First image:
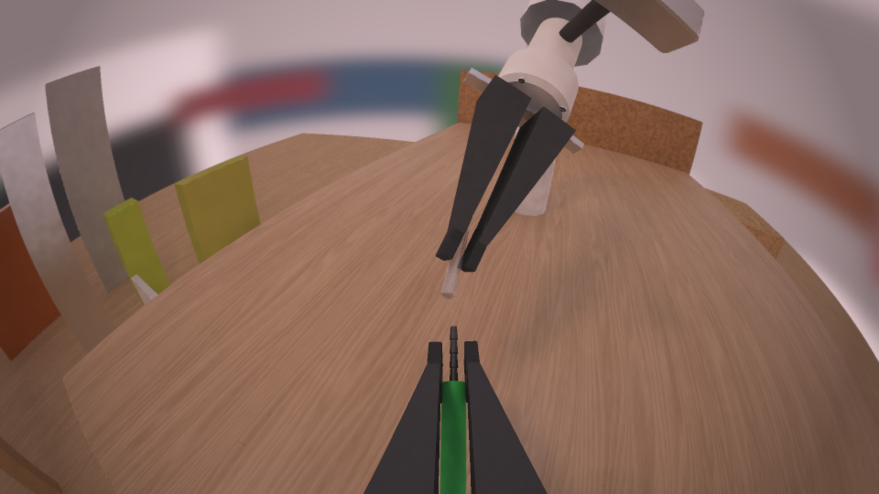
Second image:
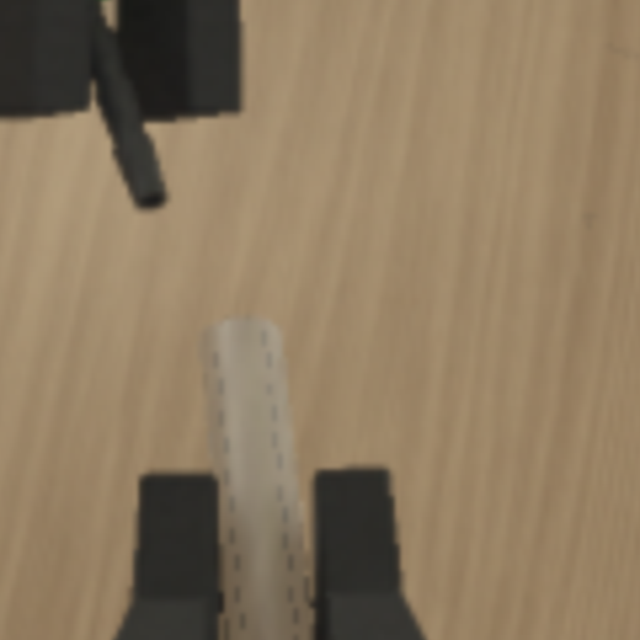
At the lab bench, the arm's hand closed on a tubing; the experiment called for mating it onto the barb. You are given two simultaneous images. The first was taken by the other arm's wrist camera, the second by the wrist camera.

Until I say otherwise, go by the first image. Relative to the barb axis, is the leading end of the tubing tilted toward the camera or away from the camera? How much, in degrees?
5.9° toward

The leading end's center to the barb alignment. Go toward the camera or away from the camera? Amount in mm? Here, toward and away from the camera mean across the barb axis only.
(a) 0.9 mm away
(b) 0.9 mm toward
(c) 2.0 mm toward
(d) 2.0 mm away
d
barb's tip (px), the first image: [453, 326]
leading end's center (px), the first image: [447, 295]
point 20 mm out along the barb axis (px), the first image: [453, 292]
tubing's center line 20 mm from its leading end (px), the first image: [454, 266]
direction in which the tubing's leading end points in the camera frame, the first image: [-0.22, 0.77, -0.60]
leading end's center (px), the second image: [240, 333]
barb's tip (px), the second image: [151, 201]
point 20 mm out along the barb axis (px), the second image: [212, 372]
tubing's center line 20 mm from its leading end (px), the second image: [259, 528]
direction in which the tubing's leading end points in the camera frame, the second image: [-0.06, -0.77, 0.64]
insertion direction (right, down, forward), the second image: [-0.29, -0.73, 0.62]
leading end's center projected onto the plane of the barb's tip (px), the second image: [187, 189]
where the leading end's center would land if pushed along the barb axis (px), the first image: [447, 325]

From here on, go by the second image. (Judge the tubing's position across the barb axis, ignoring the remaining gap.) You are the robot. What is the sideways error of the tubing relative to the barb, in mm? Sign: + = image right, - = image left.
+3.7 mm
